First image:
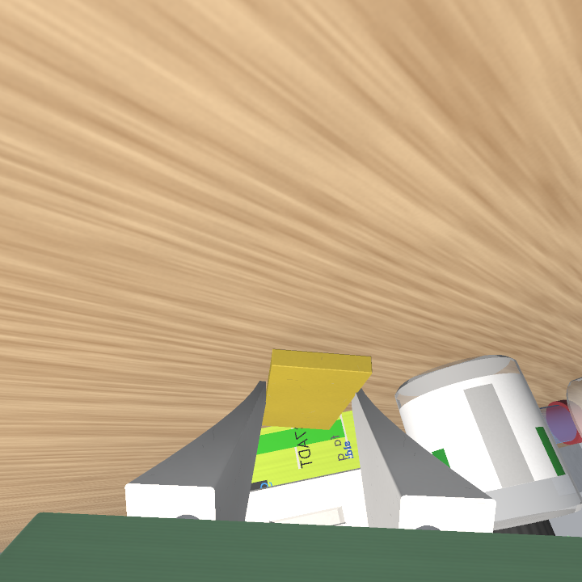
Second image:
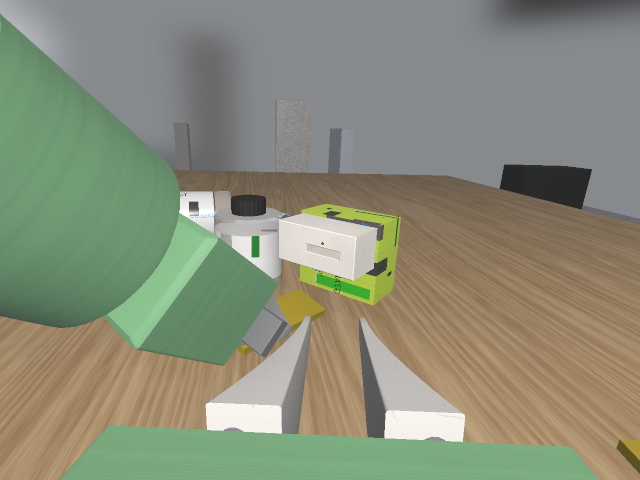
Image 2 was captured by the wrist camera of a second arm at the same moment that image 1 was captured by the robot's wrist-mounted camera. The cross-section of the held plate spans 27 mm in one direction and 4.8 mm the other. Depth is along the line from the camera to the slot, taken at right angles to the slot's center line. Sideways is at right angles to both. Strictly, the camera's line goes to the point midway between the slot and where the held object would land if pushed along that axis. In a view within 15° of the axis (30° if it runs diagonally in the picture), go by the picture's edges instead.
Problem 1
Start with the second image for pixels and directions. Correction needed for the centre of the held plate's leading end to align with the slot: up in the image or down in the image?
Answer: Up

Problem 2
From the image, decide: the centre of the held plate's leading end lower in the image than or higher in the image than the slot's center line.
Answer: Lower
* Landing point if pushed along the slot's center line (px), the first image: [296, 425]
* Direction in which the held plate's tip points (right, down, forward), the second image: [0.68, -0.19, 0.71]
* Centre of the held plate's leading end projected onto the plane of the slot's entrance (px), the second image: [317, 297]
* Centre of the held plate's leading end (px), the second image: [311, 301]

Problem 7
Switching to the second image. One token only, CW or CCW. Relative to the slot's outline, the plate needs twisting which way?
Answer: CCW
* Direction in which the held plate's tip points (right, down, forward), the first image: [-0.10, 0.51, 0.85]
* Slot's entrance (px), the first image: [307, 521]

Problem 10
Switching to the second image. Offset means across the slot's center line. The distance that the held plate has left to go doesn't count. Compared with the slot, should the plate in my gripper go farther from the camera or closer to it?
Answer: It should go closer to the camera.
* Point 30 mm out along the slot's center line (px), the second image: [294, 263]

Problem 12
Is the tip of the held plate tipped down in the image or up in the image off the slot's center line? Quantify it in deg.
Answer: 5° down

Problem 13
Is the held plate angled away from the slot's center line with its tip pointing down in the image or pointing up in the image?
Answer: Down
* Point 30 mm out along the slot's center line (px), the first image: [307, 519]
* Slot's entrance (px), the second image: [322, 251]
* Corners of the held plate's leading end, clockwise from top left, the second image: [299, 288], [326, 309], [324, 314], [297, 294]
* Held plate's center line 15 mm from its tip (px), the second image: [295, 308]
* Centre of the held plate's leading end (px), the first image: [295, 421]
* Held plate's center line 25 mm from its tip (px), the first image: [303, 404]

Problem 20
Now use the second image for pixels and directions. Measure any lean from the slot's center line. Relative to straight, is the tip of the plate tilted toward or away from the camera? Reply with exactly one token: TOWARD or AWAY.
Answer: TOWARD

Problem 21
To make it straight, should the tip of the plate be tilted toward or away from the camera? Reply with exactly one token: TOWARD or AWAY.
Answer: AWAY
